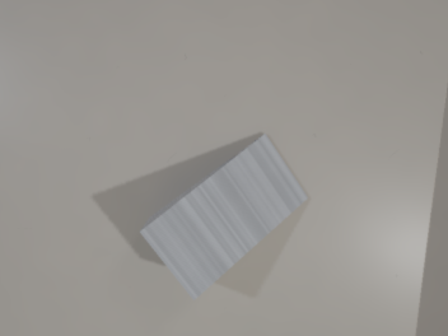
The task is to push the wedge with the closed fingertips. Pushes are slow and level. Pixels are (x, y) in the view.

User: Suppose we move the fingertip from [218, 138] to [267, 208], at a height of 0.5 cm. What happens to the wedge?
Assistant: It slides, and turns clockwise by about 40° (seen from above).
